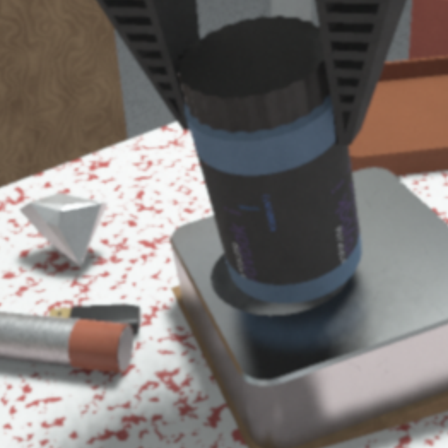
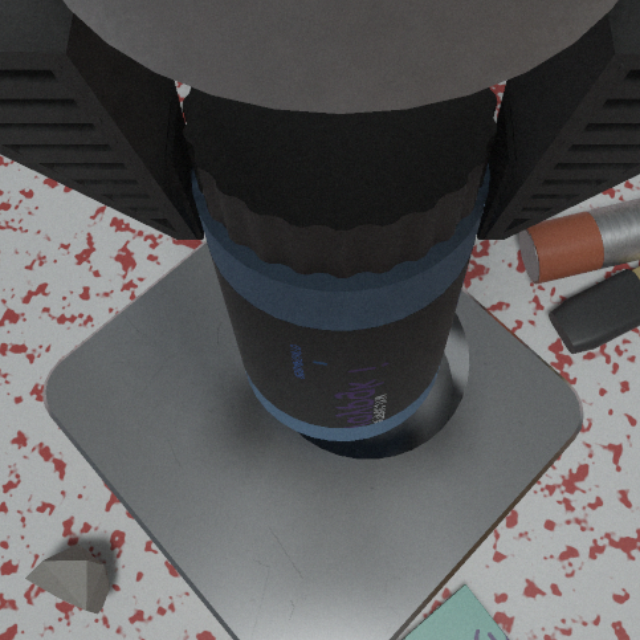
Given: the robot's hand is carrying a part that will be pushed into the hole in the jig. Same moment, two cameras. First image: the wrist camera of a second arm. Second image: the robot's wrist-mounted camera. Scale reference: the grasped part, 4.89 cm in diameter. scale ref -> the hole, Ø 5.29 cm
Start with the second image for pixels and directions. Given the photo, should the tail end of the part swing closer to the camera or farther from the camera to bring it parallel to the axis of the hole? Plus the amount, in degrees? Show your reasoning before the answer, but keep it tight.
If it were straight, the part would be seen about 17° from end-on
It's seen about 25° from end-on
Its tail end leans 25 - 17 = 8° farther from the camera, so its leading end points closer to the camera
Answer: closer, 8°

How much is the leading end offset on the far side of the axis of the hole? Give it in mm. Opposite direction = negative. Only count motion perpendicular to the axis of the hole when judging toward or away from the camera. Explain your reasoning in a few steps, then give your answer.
The second image: leading end at [341, 348], hole at [366, 355]
The first image: leading end at [295, 258], hole at [280, 269]
Let g be the gap along the axis, d the offset away from the second image's camera, and s the offset to the right in the second image
s ≈ -6.4 mm
In the second image it looks 0.9 mm out along the axis: 0.29 g + 0.96 d + 0.06 s = 0.9
In the first image it looks 3.4 mm out along the axis: 0.81 g - 0.5 d + 0.31 s = 3.4
Solving: g = 6.3 mm, d = -0.6 mm
Answer: -0.6

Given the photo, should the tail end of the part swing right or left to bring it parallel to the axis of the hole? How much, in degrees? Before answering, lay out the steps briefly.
Leading end at [341, 348]
50 mm back along its center line: [340, 235]
If it were straight, that would be at [342, 268]
The difference has a component of 4.0 px left
At about 5.34 px/mm, that's 4.0 / 5.34 = 0.7 mm
Its tail end leans asin(0.7 / 50) = 1° that way, so its leading end points right
Answer: right, 1°

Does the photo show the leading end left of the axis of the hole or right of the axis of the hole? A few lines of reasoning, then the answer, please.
Leading end at [341, 348], hole at [366, 355]
Gap along the axis ≈ 6.2 mm
Pushed straight in, it lands at [341, 355]
Its miss has a component of 24.8 px left
Scale that way ≈ 3.88 px/mm
Offset = 24.8 / 3.88 = 6.4 mm
Answer: left
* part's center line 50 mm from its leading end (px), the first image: [272, 147]
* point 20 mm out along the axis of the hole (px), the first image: [274, 224]
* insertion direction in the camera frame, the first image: [0.13, 0.82, 0.56]
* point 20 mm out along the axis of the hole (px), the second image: [369, 330]
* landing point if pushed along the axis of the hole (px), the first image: [297, 271]

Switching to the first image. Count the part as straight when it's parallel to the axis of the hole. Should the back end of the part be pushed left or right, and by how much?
Right, 3°

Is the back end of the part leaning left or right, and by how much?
Left, 3°
